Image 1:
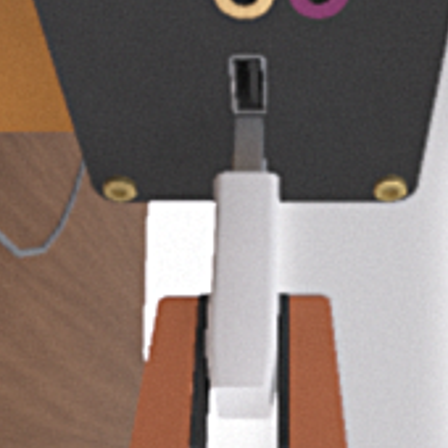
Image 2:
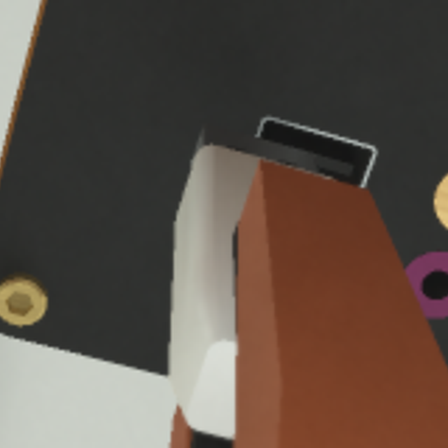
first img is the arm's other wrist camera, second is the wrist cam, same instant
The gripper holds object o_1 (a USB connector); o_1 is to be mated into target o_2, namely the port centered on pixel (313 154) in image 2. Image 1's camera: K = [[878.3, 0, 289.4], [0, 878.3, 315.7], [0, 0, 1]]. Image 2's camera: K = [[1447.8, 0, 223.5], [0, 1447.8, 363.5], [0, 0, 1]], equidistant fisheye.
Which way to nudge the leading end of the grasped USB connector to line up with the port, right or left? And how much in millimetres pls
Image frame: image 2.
right, 6 mm
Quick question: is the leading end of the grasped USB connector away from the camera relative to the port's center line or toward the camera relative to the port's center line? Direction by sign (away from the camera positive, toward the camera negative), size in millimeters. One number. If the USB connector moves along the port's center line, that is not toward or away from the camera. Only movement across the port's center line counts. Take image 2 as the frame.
-3
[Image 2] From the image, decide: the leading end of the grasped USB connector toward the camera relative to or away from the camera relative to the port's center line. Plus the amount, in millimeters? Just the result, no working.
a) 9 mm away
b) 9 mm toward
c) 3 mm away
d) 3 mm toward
d
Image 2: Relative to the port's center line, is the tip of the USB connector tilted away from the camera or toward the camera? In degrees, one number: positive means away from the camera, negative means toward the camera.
0
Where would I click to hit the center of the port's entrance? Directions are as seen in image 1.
[248, 86]
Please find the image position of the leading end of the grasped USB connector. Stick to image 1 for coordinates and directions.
[250, 140]
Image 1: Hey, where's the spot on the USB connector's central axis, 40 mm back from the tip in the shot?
[243, 353]
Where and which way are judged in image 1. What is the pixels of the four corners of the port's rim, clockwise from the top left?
[232, 58], [262, 58], [264, 112], [236, 112]
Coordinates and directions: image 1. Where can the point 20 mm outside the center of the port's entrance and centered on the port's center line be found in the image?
[245, 183]
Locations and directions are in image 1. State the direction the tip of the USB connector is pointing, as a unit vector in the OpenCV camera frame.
[0.00, -0.87, 0.49]
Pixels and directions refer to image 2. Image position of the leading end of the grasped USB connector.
[253, 156]
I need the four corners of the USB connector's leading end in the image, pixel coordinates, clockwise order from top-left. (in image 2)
[203, 121], [315, 153], [302, 191], [191, 161]
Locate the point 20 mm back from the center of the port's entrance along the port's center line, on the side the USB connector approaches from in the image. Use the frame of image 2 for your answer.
[327, 232]
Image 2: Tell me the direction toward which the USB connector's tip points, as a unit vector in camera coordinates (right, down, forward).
[-0.01, -0.50, 0.86]
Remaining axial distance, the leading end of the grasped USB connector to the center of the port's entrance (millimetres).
6 mm
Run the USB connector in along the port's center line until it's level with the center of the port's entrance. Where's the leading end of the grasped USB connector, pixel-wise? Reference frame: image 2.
[252, 137]
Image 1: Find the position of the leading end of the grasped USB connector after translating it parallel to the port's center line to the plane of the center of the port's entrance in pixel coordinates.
[250, 115]
